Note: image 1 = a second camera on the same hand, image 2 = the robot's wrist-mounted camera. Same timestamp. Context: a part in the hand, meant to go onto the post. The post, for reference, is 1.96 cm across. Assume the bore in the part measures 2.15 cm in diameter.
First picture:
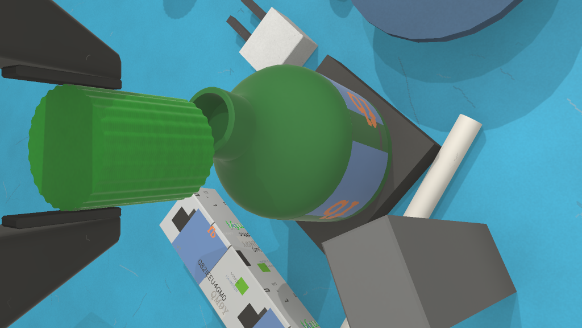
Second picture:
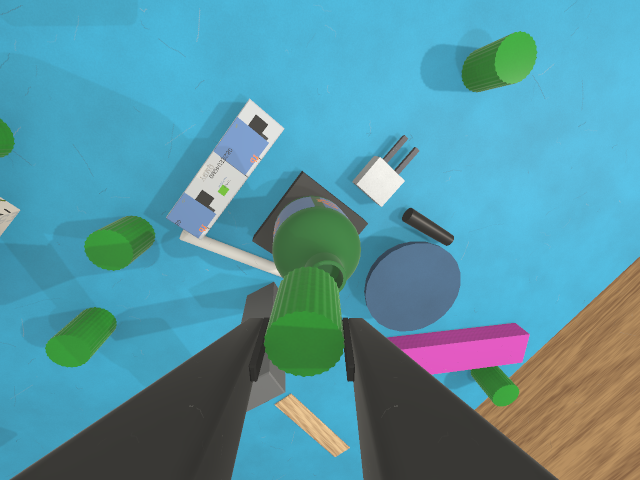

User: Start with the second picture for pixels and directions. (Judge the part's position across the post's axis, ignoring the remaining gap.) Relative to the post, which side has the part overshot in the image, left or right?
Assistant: Left
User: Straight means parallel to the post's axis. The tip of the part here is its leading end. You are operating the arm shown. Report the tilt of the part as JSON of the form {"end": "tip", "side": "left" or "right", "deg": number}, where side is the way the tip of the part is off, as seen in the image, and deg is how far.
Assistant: {"end": "tip", "side": "right", "deg": 7.5}
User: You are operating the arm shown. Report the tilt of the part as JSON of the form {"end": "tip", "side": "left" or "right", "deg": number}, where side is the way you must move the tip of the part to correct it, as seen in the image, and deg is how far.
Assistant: {"end": "tip", "side": "left", "deg": 7.5}
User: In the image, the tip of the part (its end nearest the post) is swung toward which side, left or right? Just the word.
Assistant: right
